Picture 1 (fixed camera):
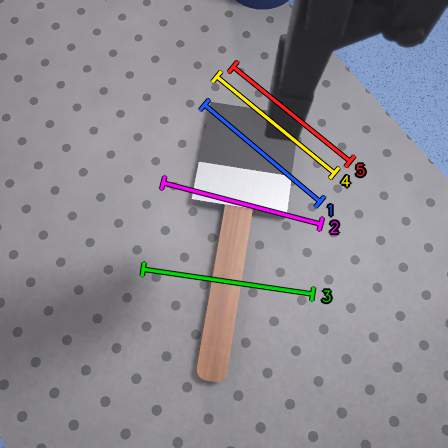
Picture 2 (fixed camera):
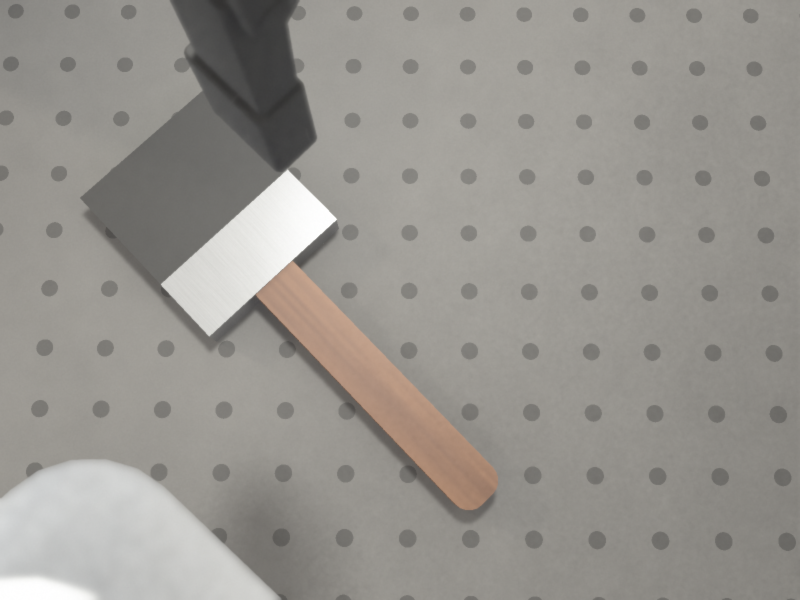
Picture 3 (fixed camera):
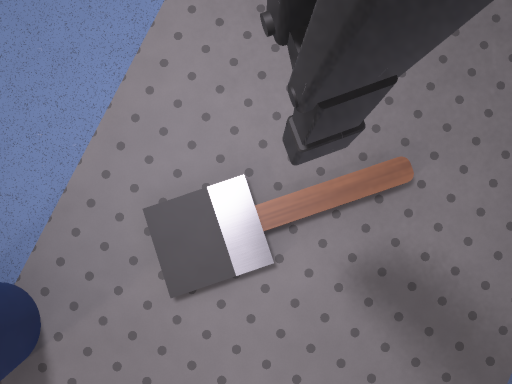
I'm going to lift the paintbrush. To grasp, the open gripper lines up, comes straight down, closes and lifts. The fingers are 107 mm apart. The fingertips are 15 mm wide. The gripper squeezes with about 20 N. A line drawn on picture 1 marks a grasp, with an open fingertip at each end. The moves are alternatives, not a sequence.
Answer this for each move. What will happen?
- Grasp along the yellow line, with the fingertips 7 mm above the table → It slips out as the fingers close.
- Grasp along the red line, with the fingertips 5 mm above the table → It slips out as the fingers close.
